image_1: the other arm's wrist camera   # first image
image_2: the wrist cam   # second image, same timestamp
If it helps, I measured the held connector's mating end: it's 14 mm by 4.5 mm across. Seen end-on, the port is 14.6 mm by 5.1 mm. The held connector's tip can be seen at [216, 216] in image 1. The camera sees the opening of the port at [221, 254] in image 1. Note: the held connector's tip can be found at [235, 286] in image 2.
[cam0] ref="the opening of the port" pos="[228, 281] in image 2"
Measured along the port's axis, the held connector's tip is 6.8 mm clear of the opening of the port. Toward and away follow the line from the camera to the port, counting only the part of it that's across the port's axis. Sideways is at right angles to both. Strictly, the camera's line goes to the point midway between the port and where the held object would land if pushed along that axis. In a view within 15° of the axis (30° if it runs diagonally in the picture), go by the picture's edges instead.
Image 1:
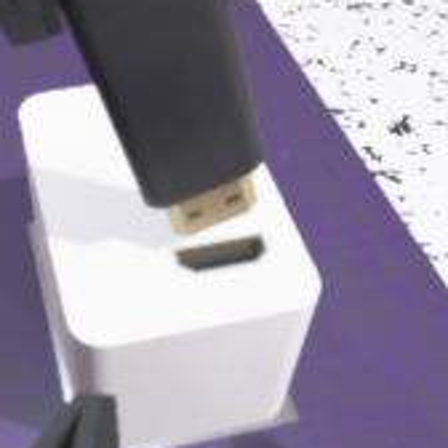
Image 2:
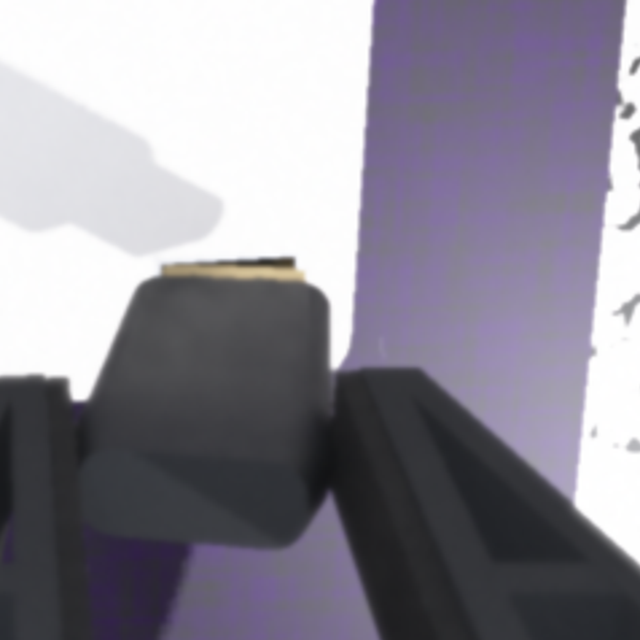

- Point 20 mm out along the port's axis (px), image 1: [235, 162]
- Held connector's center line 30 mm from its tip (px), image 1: [163, 57]
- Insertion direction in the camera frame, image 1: [0.02, 0.57, 0.82]
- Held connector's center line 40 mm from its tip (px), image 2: [201, 444]
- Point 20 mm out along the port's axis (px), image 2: [278, 363]
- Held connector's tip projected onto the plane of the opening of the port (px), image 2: [219, 261]
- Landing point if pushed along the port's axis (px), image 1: [212, 245]
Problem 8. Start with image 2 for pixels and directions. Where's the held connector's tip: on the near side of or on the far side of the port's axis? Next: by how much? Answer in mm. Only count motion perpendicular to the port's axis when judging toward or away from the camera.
Near side, 2 mm
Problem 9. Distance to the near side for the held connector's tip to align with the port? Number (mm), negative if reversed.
-2
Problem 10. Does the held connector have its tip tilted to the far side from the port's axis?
Yes
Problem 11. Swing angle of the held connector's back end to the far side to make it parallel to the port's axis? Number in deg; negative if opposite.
14
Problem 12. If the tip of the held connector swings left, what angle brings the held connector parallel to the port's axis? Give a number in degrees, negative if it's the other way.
12
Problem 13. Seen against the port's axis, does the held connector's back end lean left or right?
Left
